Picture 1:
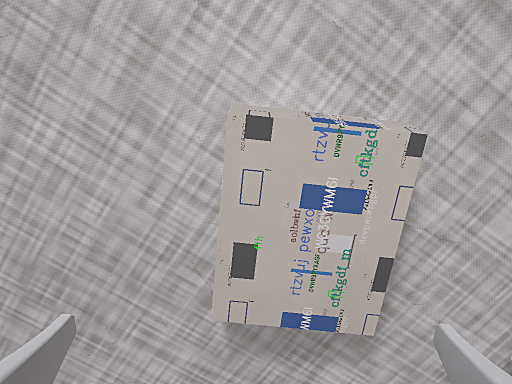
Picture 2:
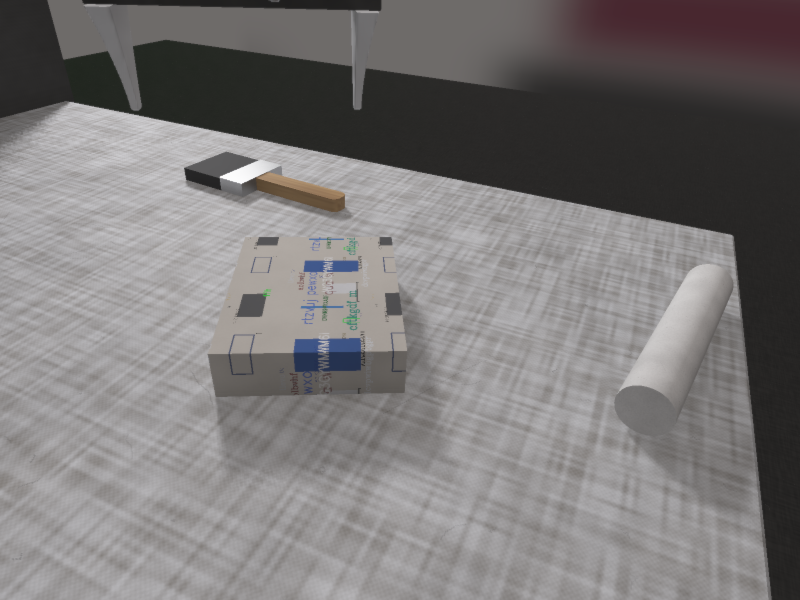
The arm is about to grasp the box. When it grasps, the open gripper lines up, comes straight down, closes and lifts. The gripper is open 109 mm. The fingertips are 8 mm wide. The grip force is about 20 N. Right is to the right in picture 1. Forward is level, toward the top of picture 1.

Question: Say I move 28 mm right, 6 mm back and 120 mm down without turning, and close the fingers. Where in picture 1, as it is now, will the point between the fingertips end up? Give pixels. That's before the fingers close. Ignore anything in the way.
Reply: (306, 196)

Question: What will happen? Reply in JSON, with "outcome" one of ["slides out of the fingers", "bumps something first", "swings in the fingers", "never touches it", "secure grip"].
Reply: {"outcome": "secure grip"}
